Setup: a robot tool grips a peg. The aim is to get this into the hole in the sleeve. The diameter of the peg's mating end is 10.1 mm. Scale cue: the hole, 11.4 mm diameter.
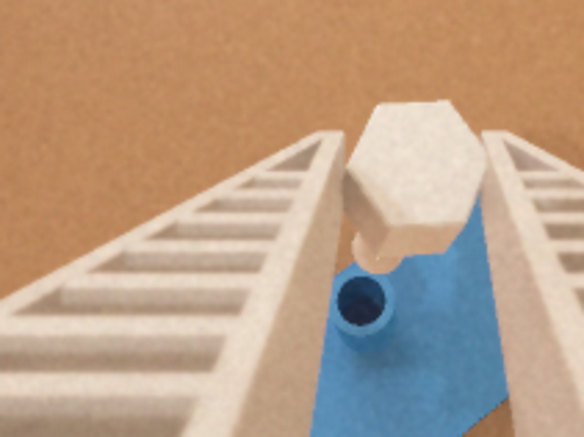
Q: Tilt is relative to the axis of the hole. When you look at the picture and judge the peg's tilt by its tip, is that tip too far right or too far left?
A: The tip is too far left.
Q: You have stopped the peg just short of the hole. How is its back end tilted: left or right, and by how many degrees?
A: Right, 8°
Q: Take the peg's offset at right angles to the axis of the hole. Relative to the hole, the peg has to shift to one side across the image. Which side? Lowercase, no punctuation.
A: left
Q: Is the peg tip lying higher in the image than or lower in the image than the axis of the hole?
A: Higher
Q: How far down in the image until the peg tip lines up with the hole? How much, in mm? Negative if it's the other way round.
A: 2.4
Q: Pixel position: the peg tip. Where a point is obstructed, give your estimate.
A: (378, 248)
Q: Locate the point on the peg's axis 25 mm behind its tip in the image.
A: (395, 214)
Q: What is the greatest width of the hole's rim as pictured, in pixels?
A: 50
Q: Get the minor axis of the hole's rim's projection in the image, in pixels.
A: 48
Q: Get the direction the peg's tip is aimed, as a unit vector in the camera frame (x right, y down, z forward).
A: [-0.15, 0.45, 0.88]
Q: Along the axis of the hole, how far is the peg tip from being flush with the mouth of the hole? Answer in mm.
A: Hard to tell when looking along the axis: roughly 32 to 56 mm. A side view would help.
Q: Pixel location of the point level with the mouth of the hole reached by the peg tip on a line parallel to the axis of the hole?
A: (383, 290)
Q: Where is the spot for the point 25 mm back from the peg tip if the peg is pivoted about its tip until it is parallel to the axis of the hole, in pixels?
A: (373, 214)
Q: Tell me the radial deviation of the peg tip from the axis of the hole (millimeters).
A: 5.8
